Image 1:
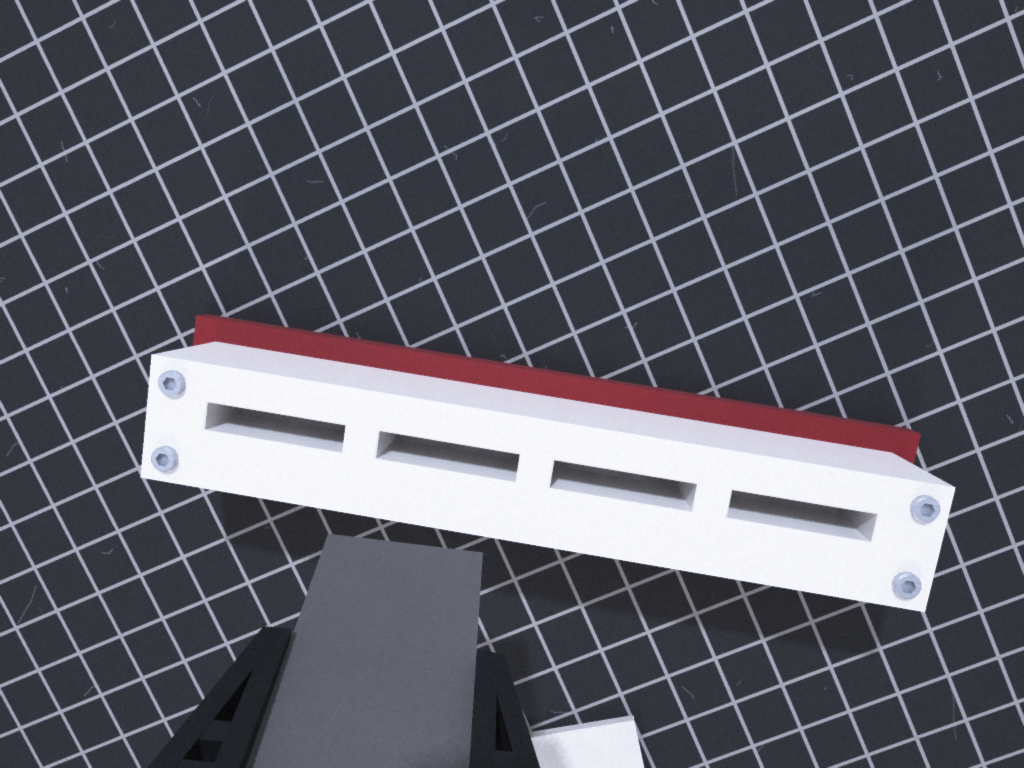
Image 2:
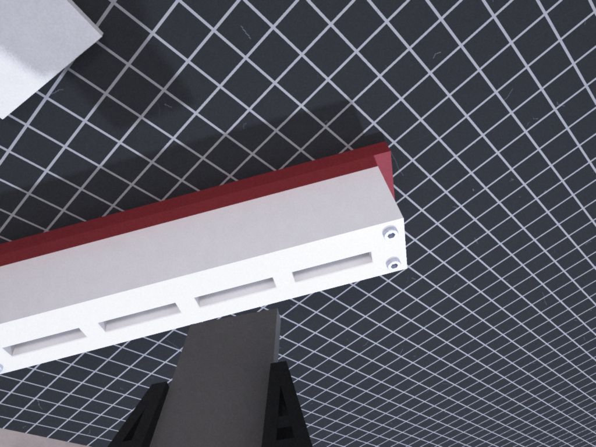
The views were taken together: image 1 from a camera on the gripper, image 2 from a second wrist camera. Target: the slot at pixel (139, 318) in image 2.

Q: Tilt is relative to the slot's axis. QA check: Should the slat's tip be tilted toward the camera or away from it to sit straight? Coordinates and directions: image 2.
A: The tip should be tilted 14° toward the camera.

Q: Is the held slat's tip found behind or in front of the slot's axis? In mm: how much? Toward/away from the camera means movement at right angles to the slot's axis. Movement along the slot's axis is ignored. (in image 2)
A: in front, 28.6 mm

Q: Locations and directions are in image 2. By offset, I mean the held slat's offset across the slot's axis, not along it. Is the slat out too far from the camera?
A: No

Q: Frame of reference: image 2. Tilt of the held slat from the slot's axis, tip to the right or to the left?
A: right

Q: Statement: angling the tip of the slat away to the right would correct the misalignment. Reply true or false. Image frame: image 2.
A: false

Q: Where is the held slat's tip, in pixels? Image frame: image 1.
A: [405, 552]

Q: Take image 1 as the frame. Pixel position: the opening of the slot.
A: [623, 486]

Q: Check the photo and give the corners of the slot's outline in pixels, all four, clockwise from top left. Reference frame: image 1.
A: [554, 460], [697, 484], [692, 512], [549, 488]

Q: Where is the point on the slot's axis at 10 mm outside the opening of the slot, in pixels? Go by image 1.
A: [626, 499]

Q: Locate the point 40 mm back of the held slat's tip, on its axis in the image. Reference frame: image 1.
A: [370, 720]

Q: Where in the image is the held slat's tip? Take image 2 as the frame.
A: [235, 321]

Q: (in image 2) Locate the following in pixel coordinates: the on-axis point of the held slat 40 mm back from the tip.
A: [215, 419]

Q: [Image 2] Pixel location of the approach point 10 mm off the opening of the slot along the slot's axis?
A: [137, 339]

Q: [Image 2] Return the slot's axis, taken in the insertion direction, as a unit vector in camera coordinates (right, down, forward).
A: [-0.16, -0.66, 0.74]

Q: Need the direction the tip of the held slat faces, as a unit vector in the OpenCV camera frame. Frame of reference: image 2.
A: [0.01, -0.44, 0.90]

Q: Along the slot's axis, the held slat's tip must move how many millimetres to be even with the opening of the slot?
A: 24.2 mm

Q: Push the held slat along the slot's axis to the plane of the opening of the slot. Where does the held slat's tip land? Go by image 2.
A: [231, 268]

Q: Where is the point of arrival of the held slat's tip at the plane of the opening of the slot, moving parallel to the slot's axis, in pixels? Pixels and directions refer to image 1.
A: [425, 514]

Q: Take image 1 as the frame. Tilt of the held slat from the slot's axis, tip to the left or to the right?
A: left

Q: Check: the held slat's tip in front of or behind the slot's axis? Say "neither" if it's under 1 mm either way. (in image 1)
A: behind

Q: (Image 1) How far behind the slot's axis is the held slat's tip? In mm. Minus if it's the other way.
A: +14.1
